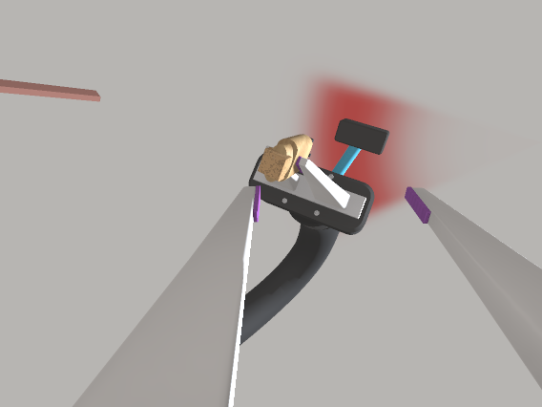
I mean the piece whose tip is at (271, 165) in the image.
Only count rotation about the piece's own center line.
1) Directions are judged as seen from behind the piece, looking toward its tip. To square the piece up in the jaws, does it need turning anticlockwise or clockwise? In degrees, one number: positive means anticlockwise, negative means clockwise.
-6
